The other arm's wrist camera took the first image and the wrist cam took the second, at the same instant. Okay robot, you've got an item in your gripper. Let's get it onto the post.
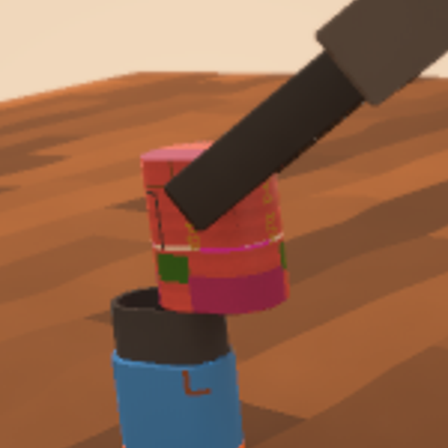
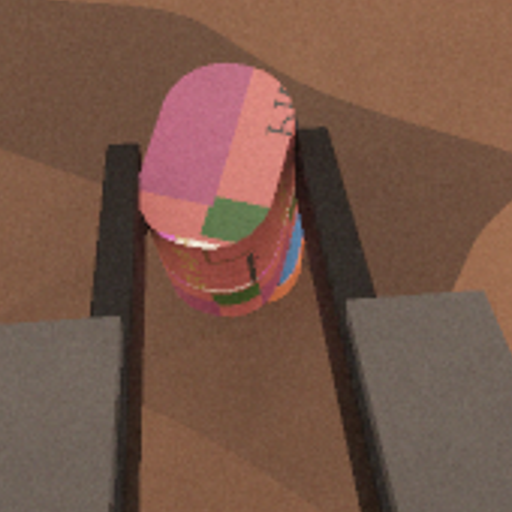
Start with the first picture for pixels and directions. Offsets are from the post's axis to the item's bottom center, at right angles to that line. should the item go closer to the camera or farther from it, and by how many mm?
farther from the camera, 7.5 mm

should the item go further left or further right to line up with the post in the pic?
further left

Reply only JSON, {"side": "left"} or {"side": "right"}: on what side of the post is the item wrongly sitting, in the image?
{"side": "right"}

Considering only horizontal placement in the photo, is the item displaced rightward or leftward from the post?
It's displaced rightward.
